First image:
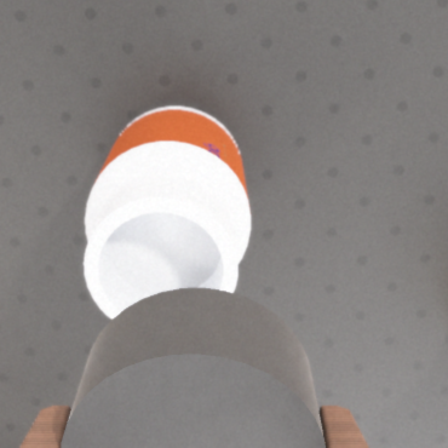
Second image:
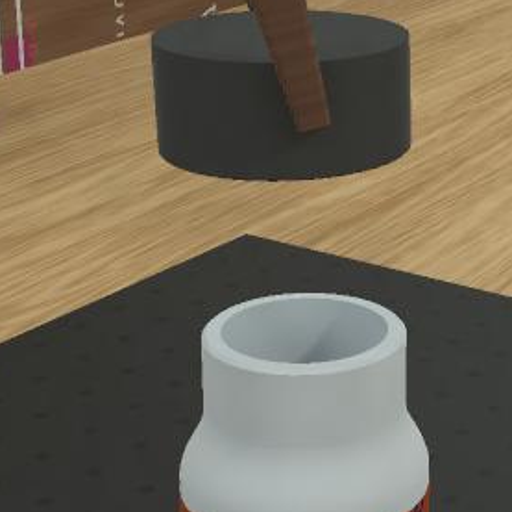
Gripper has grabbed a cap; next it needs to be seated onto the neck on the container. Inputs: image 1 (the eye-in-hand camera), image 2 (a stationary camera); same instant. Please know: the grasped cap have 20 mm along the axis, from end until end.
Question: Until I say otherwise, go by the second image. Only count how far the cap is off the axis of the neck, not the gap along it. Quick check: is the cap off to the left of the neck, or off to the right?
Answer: It's off to the left.
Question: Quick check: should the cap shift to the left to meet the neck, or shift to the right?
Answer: It should shift to the right.
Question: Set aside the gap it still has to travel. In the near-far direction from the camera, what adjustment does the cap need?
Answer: Move it farther from the camera.
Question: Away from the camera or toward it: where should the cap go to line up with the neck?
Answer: Away from it
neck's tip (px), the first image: (160, 270)
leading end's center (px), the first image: (198, 386)
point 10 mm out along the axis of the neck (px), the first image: (157, 290)
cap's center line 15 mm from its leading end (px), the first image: (194, 443)
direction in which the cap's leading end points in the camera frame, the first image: [0.02, -0.32, 0.95]
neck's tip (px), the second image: (305, 329)
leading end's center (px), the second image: (287, 145)
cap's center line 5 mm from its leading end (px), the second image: (286, 118)
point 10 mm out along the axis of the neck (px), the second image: (304, 281)
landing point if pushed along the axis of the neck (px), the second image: (289, 351)
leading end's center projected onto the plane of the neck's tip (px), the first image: (200, 285)
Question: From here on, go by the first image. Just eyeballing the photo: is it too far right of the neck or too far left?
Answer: It's too far right.
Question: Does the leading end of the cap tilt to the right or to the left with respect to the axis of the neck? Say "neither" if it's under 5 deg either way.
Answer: neither
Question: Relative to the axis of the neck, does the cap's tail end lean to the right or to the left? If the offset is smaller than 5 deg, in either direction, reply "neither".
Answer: neither
